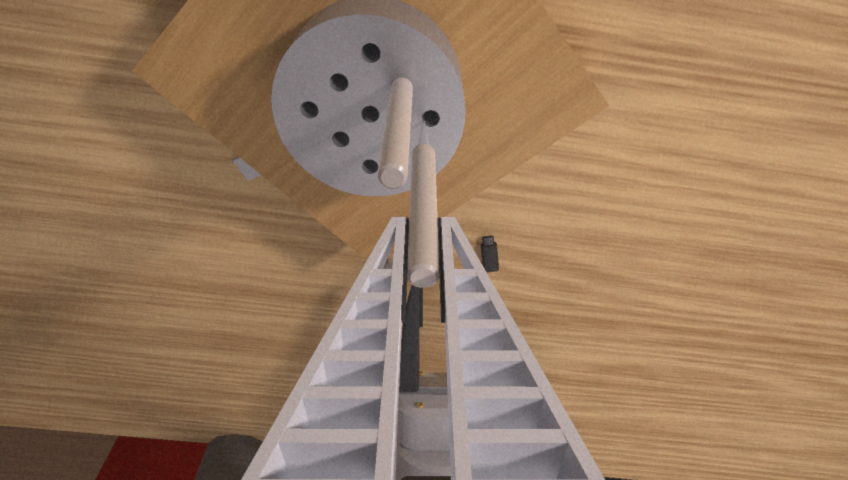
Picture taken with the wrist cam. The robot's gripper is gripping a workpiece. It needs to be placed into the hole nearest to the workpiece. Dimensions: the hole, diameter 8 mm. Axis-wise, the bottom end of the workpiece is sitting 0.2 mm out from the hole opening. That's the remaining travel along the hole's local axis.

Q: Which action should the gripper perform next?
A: Shift the workpiece 3 mm right and 1 mm to the near side. Then push it straight in.
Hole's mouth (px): (430, 118)
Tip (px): (423, 121)
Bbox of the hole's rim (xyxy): [421, 110, 439, 126]
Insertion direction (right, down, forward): [0.01, -0.62, 0.79]
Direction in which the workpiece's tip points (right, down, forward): [0.00, -0.61, 0.79]
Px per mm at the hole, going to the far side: 2.1
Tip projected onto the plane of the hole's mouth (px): (423, 121)
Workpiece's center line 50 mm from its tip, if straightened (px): (422, 182)
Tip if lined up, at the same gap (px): (430, 118)
